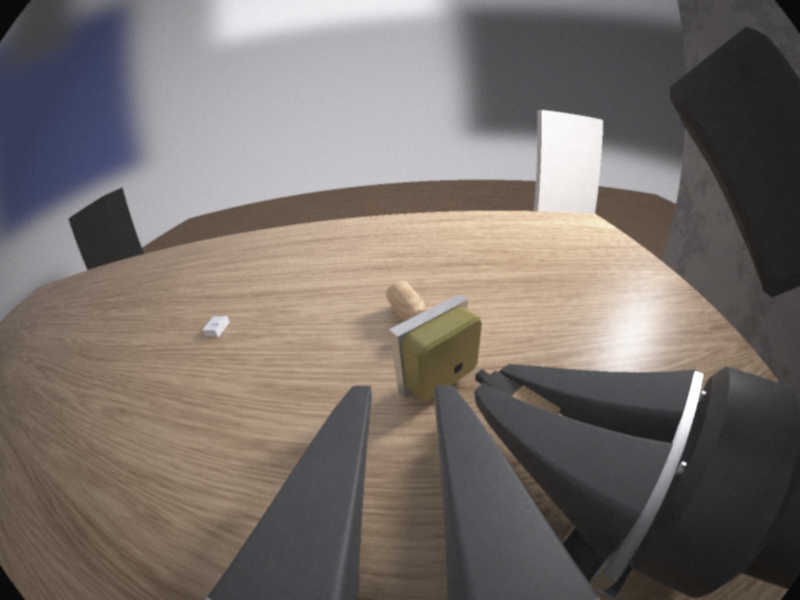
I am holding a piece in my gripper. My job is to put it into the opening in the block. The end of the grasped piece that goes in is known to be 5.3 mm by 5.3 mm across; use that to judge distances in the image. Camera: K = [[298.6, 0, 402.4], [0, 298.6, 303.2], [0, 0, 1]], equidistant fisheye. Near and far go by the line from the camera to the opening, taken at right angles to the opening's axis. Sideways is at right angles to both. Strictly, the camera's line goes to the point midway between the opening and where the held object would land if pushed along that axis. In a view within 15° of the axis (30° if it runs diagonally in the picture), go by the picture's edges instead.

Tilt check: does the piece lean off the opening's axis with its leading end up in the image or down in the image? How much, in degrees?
Down, 2 deg
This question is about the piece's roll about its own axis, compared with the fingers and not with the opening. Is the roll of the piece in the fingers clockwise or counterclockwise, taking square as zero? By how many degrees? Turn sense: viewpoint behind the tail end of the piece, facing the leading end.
Hard to tell from this view: probably between 11 deg clockwise and 35 deg counterclockwise. A closer look or another angle would help.
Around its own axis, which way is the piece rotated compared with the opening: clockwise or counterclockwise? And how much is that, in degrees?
Can't tell exactly from this view: probably between 16 deg clockwise and 29 deg counterclockwise. A closer look or another angle would help.
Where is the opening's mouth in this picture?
(458, 368)
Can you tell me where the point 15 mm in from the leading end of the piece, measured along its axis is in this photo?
(500, 389)
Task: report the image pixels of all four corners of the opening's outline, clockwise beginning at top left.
(454, 367), (462, 361), (462, 369), (454, 374)
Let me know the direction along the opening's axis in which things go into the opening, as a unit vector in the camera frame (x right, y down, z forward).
[-0.59, -0.40, 0.70]
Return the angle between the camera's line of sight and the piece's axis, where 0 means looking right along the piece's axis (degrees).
62 deg
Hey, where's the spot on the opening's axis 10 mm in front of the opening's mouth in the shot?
(471, 378)
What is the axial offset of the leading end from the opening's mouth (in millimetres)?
11.5 mm
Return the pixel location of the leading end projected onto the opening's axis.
(474, 380)
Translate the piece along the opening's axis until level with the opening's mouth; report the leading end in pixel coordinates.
(462, 363)
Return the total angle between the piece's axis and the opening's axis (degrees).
4 deg
